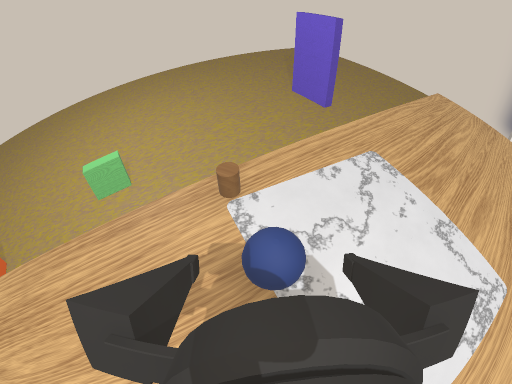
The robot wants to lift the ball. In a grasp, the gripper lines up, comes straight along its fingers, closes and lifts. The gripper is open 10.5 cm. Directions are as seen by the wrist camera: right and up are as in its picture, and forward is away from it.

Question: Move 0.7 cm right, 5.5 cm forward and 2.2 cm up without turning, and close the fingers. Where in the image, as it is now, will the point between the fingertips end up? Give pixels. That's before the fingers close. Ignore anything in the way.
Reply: (276, 224)

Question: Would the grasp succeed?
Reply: No.

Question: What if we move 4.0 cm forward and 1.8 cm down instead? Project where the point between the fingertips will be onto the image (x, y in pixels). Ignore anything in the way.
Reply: (269, 271)

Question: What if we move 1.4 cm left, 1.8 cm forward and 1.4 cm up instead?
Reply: (252, 241)
